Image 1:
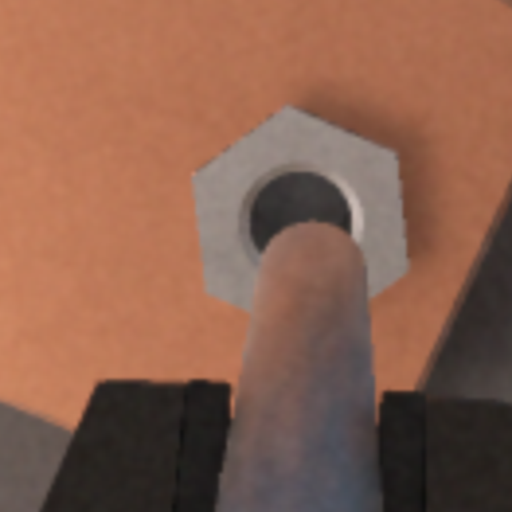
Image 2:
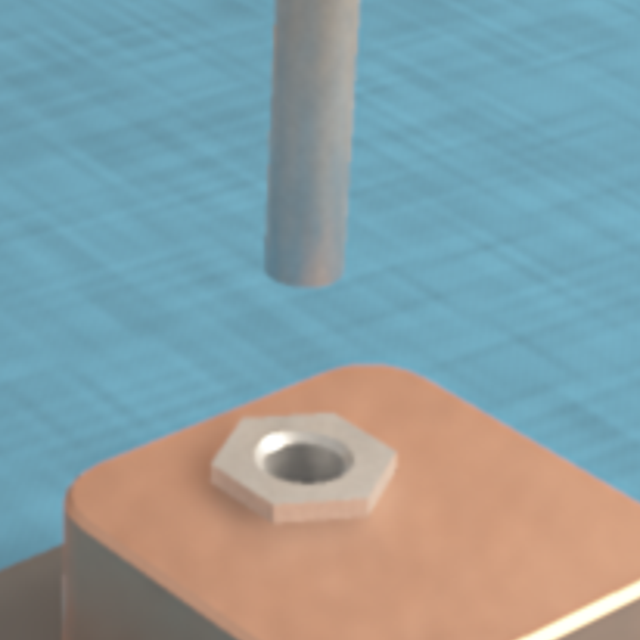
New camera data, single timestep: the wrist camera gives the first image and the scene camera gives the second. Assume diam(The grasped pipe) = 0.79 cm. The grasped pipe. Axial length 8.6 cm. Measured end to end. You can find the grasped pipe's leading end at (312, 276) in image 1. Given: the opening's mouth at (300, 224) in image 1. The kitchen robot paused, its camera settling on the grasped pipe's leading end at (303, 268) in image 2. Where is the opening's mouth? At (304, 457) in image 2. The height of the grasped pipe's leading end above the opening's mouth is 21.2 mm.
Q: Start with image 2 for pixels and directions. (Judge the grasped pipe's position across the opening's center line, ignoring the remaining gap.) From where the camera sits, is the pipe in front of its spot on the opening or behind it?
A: behind

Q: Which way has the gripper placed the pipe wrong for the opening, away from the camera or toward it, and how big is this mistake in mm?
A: Away from the camera, 0.6 mm.

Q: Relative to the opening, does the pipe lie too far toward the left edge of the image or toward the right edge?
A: It lies too far toward the left edge.

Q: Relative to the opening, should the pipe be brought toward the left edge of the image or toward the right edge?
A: It should be brought toward the right edge.

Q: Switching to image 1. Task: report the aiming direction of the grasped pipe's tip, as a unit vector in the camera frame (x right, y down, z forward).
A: [0.02, -0.27, 0.96]

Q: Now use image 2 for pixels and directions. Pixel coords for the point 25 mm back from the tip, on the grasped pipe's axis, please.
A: (315, 34)

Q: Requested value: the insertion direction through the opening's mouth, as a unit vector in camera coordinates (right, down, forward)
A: [-0.01, 0.88, 0.47]

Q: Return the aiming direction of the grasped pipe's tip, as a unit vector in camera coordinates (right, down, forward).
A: [-0.01, 0.88, 0.47]

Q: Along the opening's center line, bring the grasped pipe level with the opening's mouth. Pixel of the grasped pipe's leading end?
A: (294, 453)

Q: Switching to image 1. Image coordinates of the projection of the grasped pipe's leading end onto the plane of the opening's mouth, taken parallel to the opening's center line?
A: (315, 226)
